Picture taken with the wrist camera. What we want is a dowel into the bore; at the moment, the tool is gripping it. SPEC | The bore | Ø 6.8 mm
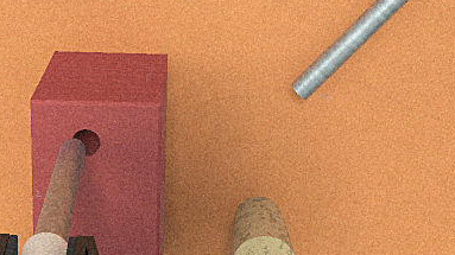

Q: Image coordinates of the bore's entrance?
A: x=85, y=142
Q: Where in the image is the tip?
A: x=72, y=150
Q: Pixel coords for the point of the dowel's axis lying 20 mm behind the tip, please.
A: x=63, y=186
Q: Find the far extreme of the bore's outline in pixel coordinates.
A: x=81, y=155
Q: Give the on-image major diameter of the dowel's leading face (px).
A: 26
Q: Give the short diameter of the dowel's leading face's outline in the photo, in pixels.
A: 25
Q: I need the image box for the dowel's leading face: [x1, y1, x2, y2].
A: [59, 138, 85, 163]
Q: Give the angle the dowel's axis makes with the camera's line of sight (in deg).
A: 21.4
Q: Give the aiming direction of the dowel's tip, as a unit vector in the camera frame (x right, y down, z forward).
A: [-0.05, -0.13, 0.99]
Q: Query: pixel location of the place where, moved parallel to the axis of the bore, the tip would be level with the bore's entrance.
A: x=75, y=142
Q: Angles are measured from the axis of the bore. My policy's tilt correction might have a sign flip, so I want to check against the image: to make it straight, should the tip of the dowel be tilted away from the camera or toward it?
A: The tip should be tilted toward the camera.
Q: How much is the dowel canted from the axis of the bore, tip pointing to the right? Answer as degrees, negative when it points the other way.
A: -1.5
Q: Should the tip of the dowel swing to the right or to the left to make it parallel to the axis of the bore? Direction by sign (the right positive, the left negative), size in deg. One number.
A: +1.5
